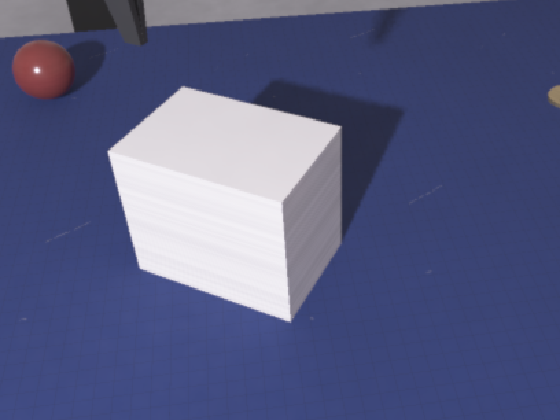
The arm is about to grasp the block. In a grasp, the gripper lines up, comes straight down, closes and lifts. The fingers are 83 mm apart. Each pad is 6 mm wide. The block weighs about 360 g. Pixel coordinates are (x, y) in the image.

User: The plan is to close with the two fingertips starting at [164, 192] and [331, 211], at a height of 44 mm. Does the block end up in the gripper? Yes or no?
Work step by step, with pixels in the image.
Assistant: Way in: a finger hits the block at [148, 136].
Answer: No
